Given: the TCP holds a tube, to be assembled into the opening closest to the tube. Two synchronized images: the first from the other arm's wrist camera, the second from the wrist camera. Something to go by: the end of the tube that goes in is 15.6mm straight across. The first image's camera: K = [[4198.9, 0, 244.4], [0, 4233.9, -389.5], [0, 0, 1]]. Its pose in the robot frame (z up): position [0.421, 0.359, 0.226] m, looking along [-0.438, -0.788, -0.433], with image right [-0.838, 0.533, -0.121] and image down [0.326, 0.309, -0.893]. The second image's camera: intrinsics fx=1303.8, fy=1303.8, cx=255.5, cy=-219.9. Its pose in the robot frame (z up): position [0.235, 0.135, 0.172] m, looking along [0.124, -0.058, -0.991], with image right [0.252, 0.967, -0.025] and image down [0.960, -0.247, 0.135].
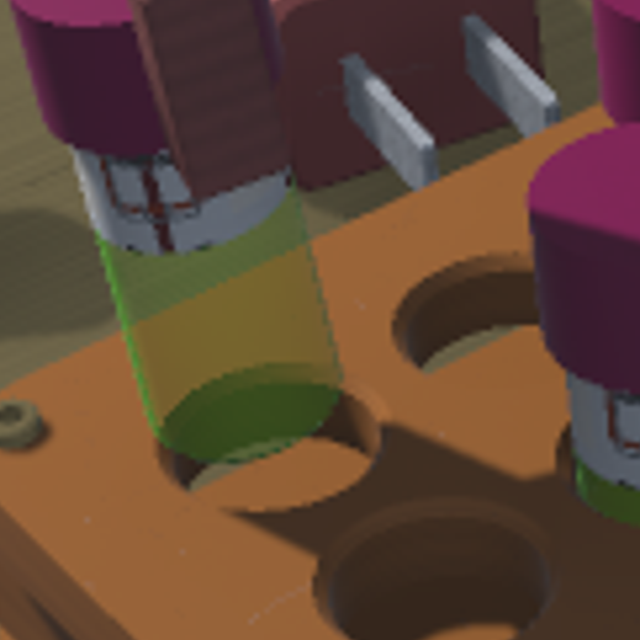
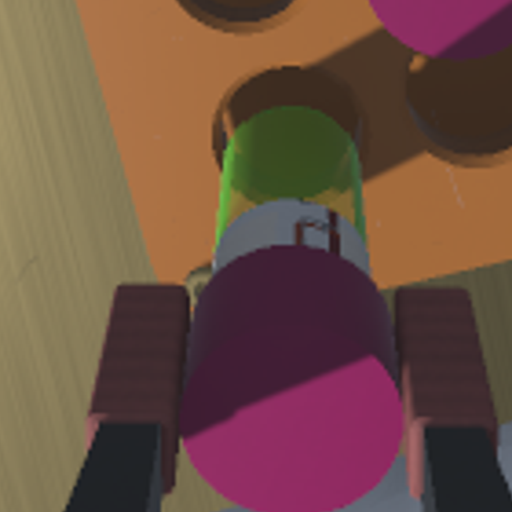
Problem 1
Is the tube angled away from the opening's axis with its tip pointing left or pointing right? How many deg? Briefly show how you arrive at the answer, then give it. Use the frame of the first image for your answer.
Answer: Tip at (247, 403)
10 mm back along its center line: (220, 301)
If it were straight, that would be at (231, 297)
The difference has a component of 11.9 px left
At about 12.98 px/mm, that's 11.9 / 12.98 = 0.9 mm
Its tail end leans asin(0.9 / 10) = 5° that way, so its tip points right
Answer: Right, 5°
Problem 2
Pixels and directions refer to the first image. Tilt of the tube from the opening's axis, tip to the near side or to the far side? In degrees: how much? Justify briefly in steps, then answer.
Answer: If it were straight, the tube would be seen about 54° from end-on
It's seen about 53° from end-on
Its tail end leans 54 - 53 = 1° to the near side, so its tip points to the far side
Answer: Far side, 1°
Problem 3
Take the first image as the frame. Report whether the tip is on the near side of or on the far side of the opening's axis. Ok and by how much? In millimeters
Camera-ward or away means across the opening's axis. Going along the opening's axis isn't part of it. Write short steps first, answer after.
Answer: The first image: tip at (247, 403), opening at (273, 434)
The second image: tip at (291, 164), opening at (290, 136)
Let g be the gap along the axis, d the offset away from the first image's camera, and s the offset to the right in the first image
s ≈ -1.7 mm
In the first image it looks 2.6 mm out along the axis: 0.8 g + 0.6 d = 2.6
In the second image it looks 0.0 mm across the axis (right is positive): -0.97 d + 0.23 s = 0.0
Solving: g = 3.6 mm, d = -0.4 mm
Answer: Near side, 0.4 mm
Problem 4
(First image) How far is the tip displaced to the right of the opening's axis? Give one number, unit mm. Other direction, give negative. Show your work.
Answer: Tip at (247, 403), opening at (273, 434)
Gap along the axis ≈ 3.6 mm
Pushed straight in, it lands at (253, 441)
Its miss has a component of 21.6 px left
Scale that way ≈ 12.74 px/mm
Offset = 21.6 / 12.74 = 1.7 mm
Answer: -1.7
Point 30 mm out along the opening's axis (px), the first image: (226, 110)
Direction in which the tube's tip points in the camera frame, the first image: [0.21, 0.87, 0.45]
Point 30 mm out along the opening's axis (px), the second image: (291, 265)
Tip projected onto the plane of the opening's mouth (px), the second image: (291, 151)
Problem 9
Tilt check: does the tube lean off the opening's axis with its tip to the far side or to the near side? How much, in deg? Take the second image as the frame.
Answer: Near side, 5°
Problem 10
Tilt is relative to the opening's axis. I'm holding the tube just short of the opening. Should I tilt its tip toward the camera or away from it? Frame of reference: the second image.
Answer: Away from the camera.
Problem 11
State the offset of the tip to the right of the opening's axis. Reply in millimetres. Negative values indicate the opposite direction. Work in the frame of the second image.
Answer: 0.0
